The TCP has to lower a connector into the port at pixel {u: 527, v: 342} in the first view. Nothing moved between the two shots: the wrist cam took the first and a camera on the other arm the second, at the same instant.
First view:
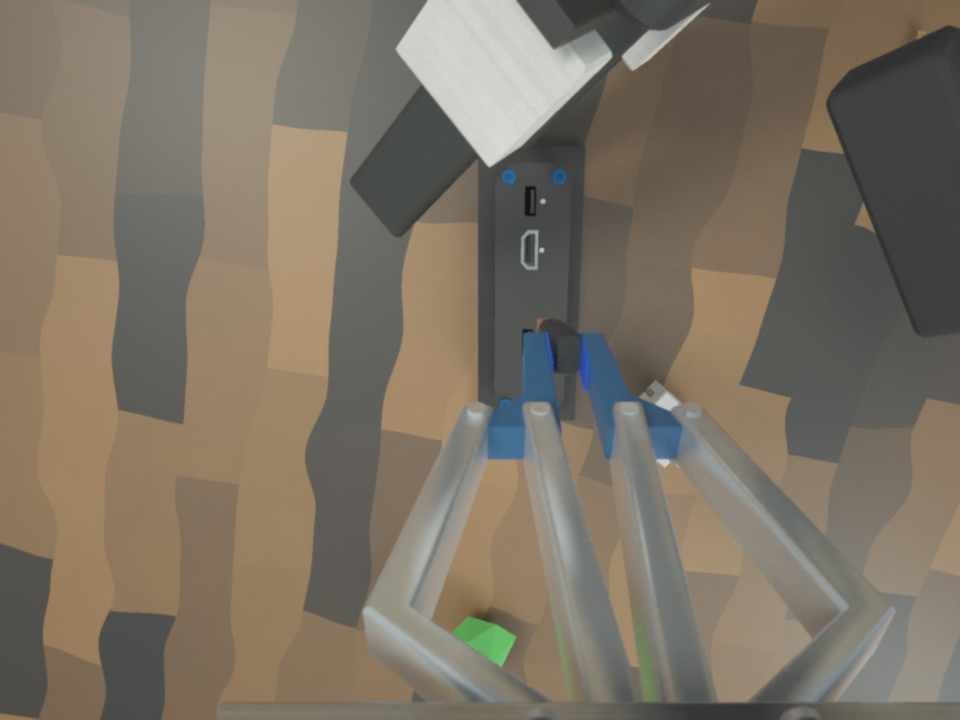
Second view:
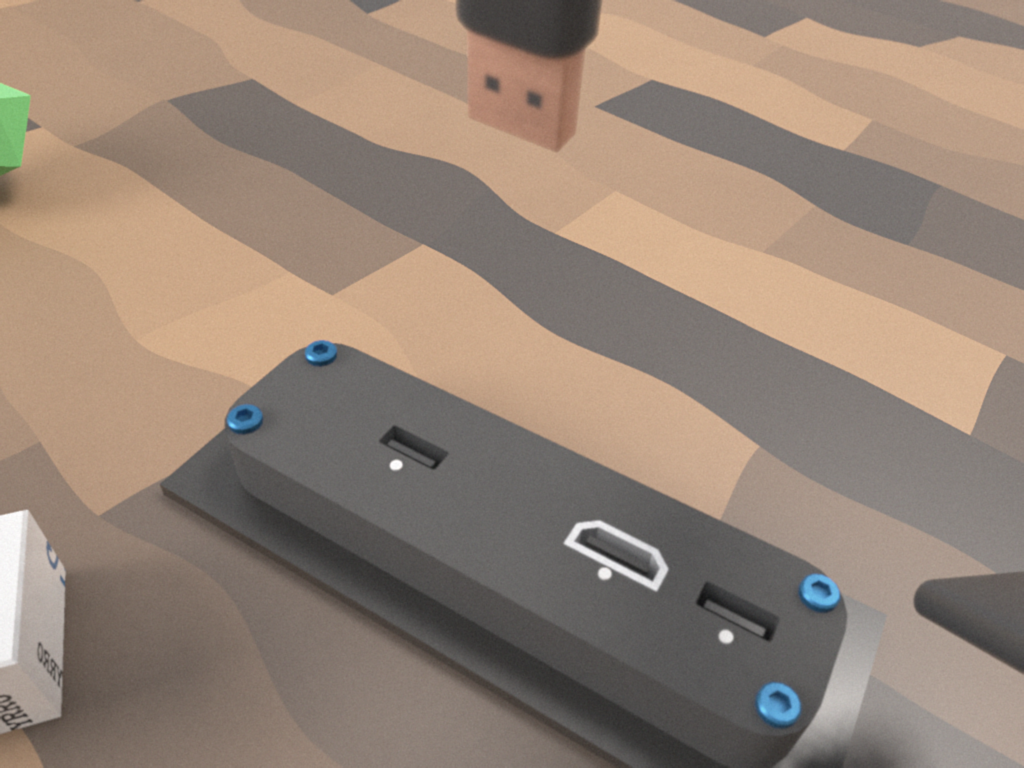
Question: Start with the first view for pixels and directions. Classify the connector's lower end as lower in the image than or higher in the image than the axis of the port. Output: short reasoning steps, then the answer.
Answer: Tip at [543, 335], port at [527, 342]
Gap along the axis ≈ 68.8 mm
Pushed straight in, it lands at [528, 301]
Its miss has a component of 40.4 px up in the image
Scale that way ≈ 2.18 px/mm
Offset = 40.4 / 2.18 = 18.5 mm
=> Higher

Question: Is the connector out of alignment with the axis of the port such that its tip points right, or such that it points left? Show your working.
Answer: Tip at [543, 335]
30 mm back along its center line: [564, 351]
If it were straight, that would be at [552, 357]
The difference has a component of 11.6 px right
At about 3.38 px/mm, that's 11.6 / 3.38 = 3.4 mm
Its tail end leans asin(3.4 / 30) = 7° that way, so its tip points left
=> Left

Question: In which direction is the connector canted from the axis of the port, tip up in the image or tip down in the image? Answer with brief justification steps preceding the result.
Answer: Tip at [543, 335]
30 mm back along its center line: [564, 351]
If it were straight, that would be at [552, 357]
The difference has a component of 5.5 px up in the image
At about 3.28 px/mm, that's 5.5 / 3.28 = 1.7 mm
Its tail end leans asin(1.7 / 30) = 3° that way, so its tip points down in the image
=> Down
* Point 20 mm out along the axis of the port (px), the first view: [531, 353]
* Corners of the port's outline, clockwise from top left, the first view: [522, 328], [533, 328], [532, 355], [521, 355]
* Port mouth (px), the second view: [413, 447]
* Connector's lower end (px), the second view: [521, 126]
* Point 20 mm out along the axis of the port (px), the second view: [408, 368]
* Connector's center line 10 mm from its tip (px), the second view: [525, 45]
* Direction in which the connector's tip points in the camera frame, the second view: [-0.04, 0.61, 0.79]
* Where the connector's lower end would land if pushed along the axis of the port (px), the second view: [500, 491]
